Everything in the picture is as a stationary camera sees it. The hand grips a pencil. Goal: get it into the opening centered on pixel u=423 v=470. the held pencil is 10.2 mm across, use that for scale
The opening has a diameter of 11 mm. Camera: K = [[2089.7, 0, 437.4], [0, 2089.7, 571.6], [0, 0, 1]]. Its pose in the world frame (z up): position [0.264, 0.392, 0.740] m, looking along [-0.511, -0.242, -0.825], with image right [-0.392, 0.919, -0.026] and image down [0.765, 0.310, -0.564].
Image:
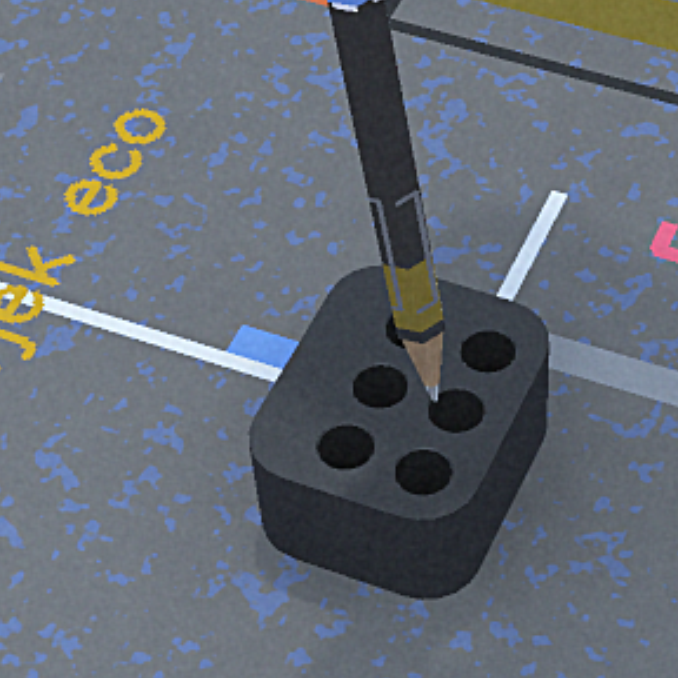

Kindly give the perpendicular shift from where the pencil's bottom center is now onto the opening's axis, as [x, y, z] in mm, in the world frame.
[8.9, 1.0, 0.0]
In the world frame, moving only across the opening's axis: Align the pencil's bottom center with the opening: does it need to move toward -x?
No
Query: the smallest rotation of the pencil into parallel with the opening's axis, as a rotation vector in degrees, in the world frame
[-8, 2, 0]
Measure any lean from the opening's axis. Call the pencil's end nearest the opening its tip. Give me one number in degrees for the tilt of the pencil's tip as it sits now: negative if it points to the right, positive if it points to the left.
-6°
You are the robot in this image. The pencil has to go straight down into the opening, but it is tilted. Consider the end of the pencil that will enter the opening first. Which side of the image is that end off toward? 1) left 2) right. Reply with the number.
2
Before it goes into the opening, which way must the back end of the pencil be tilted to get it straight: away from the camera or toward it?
The back end must be tilted 5° toward the camera.
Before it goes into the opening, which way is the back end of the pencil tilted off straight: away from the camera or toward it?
The back end is tilted 5° away from the camera.
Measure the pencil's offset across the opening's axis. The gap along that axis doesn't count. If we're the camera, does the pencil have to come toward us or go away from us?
toward us
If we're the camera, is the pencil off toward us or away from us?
away from us
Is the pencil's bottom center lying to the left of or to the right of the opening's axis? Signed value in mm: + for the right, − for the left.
+2.9
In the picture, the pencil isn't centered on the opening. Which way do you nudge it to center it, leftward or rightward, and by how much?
Leftward, 2.9 mm
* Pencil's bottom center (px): (435, 399)
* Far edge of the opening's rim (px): (422, 448)
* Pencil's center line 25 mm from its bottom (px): (416, 304)
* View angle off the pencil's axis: 45°
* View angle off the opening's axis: 37°
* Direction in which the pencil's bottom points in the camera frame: [0.14, 0.63, 0.76]
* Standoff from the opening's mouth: 11.1 mm
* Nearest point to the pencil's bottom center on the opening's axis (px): (421, 435)
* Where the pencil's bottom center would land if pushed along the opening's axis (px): (436, 435)
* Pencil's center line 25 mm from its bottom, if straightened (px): (431, 312)
